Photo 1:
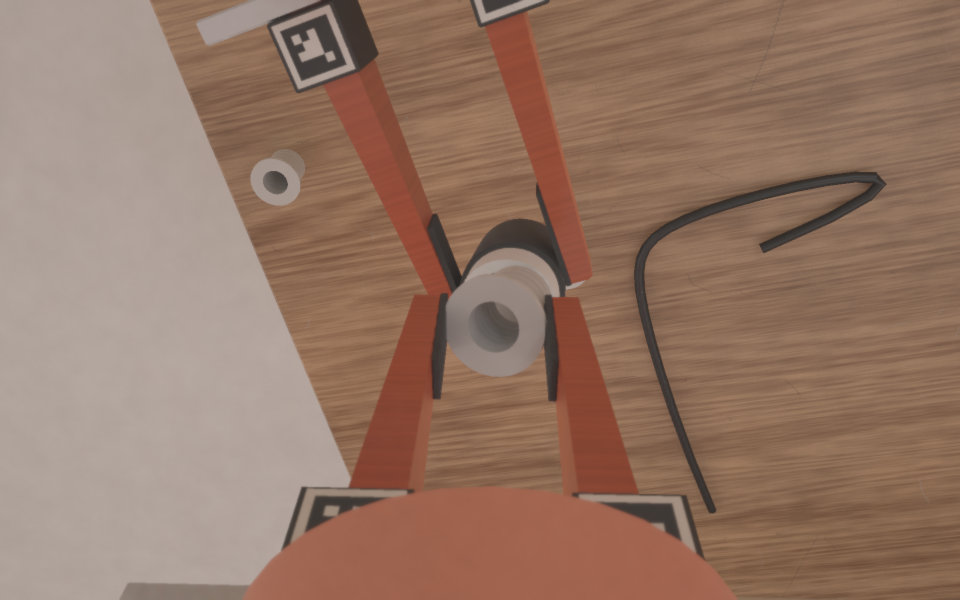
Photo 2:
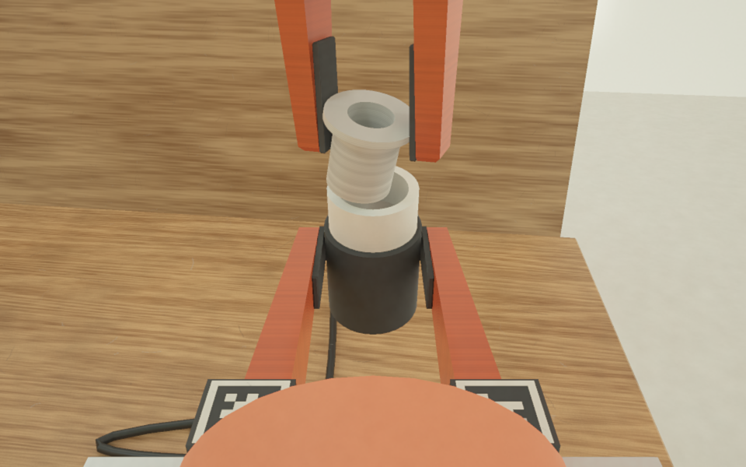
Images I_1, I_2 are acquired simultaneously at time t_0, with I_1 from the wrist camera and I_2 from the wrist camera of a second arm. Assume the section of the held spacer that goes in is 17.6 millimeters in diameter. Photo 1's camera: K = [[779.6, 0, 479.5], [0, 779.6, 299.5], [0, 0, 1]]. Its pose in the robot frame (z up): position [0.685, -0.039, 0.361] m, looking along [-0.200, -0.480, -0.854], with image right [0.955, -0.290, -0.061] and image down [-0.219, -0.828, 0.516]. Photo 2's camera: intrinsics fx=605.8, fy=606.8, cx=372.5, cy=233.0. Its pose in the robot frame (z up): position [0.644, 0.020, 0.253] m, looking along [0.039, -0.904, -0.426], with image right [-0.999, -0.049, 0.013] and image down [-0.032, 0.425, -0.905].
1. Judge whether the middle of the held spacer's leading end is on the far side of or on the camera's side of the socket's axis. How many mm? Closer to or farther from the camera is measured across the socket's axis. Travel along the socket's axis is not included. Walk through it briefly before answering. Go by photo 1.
Photo 1: leading end at (517, 299), socket at (507, 308)
Photo 2: leading end at (358, 182), socket at (373, 187)
Let g be the gap along the axis, d the offset away from photo 1's camera, and s the offset to the right in photo 1
s ≈ 1.9 mm
In photo 1 it looks -2.9 mm out along the axis: 0.32 g + 0.95 d - 0.01 s = -2.9
In photo 2 it looks 1.5 mm out along the axis: 0.82 g + 0.48 d + 0.32 s = 1.5
Solving: g = 3.6 mm, d = -4.2 mm
So: 4.2 mm to the camera's side

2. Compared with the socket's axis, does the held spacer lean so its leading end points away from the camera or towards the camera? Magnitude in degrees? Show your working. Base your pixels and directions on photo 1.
Leading end at (517, 299)
20 mm back along its center line: (495, 325)
If it were straight, that would be at (510, 325)
The difference has a component of 4.0 px away from the camera
At about 4.17 px/mm, that's 4.0 / 4.17 = 1.0 mm
Its rear end leans asin(1.0 / 20) = 3° that way, so its leading end points towards the camera
So: 3 degrees towards

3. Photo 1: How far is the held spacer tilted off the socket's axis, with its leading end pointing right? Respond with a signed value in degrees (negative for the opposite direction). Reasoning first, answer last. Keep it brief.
Leading end at (517, 299)
20 mm back along its center line: (495, 325)
If it were straight, that would be at (510, 325)
The difference has a component of 14.5 px left
At about 4.44 px/mm, that's 14.5 / 4.44 = 3.3 mm
Its rear end leans asin(3.3 / 20) = 9° that way, so its leading end points right
So: +9

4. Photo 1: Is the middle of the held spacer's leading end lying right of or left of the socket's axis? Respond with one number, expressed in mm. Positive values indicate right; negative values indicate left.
+1.9
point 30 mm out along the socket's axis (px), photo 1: (493, 350)
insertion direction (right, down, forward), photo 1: [0.13, -0.29, 0.95]
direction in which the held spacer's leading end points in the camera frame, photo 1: [0.30, -0.29, 0.91]
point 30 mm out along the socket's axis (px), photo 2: (373, 88)
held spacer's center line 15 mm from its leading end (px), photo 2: (367, 136)
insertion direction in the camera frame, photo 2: [0.00, 0.77, 0.64]
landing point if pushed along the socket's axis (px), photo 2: (358, 192)
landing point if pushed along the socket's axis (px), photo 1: (518, 295)

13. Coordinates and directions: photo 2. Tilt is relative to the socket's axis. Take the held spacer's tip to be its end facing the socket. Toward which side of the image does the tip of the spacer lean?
Left

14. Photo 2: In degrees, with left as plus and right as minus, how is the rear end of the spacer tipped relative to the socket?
-9°
